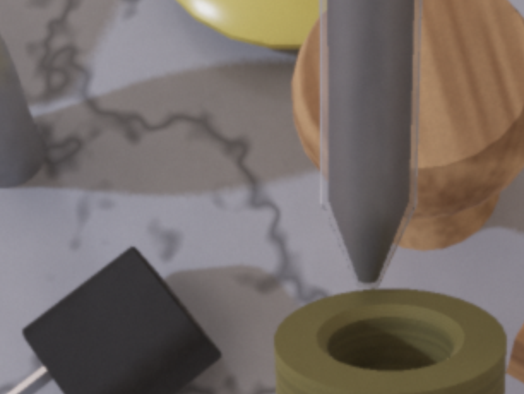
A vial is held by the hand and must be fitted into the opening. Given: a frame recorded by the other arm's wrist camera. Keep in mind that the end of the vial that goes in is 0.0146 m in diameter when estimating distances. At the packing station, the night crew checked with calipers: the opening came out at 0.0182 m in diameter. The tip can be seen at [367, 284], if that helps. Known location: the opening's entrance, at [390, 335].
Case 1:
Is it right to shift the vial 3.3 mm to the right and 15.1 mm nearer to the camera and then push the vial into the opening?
No. Tilt the vial's back end 2° nearer to the camera, pivoting on its tip. Then make that move, and push it straight in.
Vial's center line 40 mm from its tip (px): [370, 24]
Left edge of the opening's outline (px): [326, 335]
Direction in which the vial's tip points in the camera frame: [-0.02, 0.95, 0.30]
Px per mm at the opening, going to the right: 7.0
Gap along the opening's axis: 1.3 mm
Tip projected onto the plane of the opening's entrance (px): [367, 292]
